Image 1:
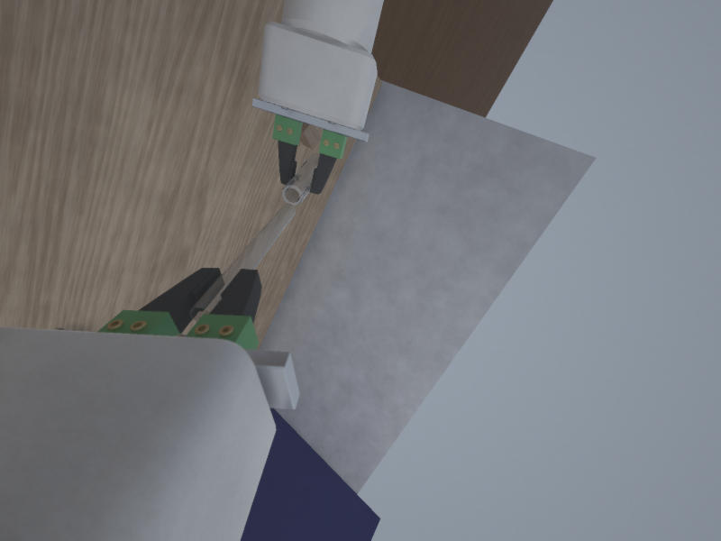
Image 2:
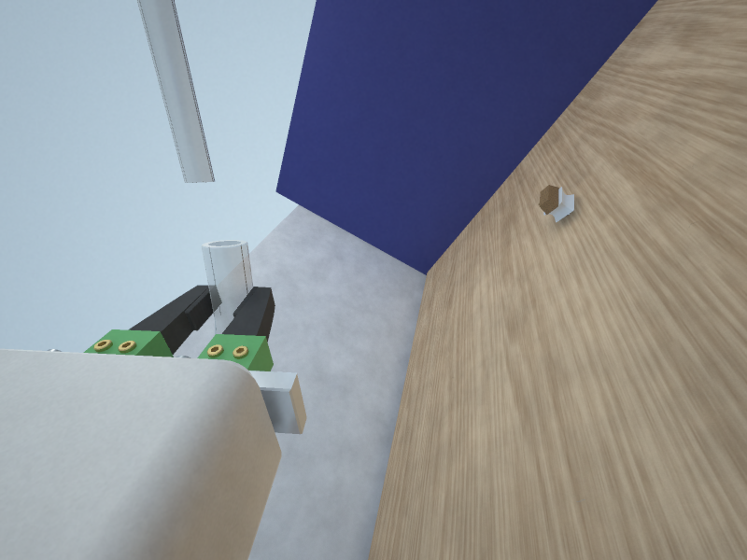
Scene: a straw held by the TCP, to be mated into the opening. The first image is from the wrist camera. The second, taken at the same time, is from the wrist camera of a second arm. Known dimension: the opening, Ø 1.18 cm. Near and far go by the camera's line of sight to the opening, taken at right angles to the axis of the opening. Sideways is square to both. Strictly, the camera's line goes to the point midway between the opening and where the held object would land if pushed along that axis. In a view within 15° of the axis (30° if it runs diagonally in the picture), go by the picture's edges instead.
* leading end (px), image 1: (288, 209)
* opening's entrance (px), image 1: (292, 195)
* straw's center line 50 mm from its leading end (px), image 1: (260, 244)
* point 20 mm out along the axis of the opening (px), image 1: (282, 206)
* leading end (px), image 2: (200, 182)
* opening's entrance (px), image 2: (225, 243)
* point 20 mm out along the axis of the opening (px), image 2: (216, 191)
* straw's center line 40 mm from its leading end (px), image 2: (168, 51)
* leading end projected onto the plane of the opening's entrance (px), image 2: (210, 243)
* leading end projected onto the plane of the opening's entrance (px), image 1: (299, 196)
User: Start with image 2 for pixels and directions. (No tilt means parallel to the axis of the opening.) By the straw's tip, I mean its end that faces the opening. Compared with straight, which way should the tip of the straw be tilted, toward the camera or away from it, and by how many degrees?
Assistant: Toward the camera, 2°
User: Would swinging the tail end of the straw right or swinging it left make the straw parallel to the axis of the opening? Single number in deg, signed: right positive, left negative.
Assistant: 4
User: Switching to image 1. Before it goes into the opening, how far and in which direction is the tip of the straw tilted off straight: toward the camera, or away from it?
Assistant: 4° away from the camera
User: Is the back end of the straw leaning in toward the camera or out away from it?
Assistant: toward
